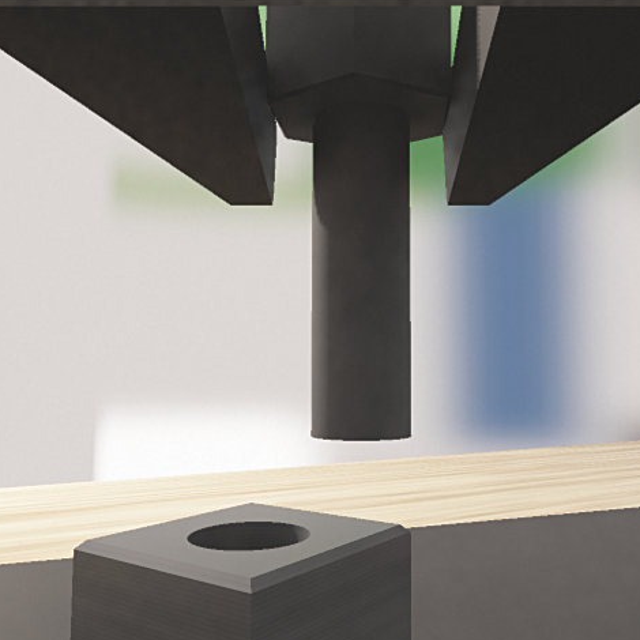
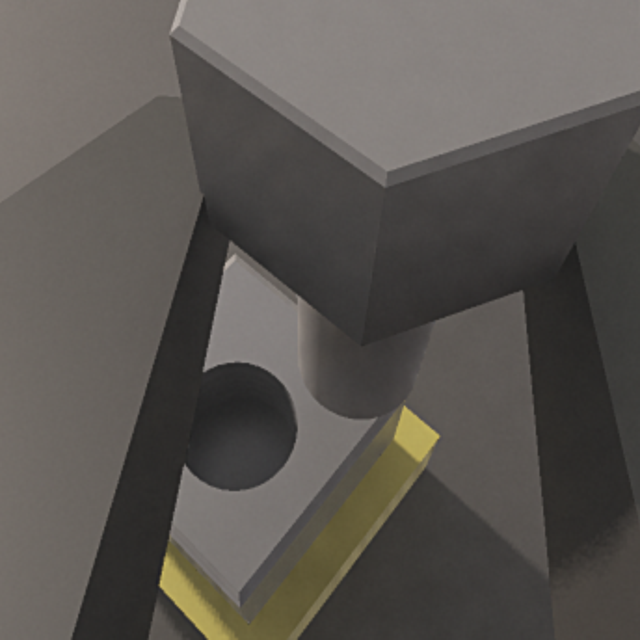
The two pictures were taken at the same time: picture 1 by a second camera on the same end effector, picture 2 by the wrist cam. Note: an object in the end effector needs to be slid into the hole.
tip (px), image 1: [361, 436]
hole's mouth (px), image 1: [249, 534]
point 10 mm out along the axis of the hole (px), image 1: [250, 453]
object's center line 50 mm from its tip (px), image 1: [361, 77]
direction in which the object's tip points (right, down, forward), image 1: [0.00, 1.00, -0.08]
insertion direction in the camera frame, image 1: [0.00, 1.00, -0.08]
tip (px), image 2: [358, 358]
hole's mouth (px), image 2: [235, 424]
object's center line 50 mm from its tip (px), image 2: [392, 121]
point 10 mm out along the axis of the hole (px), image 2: [230, 400]
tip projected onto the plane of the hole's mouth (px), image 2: [353, 388]
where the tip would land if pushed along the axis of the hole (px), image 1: [361, 524]
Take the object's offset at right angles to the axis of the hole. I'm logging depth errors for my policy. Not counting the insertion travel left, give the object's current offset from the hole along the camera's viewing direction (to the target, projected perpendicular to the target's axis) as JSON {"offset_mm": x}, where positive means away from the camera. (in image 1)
{"offset_mm": 5}
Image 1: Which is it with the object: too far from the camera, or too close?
Too far from the camera, 5 mm.
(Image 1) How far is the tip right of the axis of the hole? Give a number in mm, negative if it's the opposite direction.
14
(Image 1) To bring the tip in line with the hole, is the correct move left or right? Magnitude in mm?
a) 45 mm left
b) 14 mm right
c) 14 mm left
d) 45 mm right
c
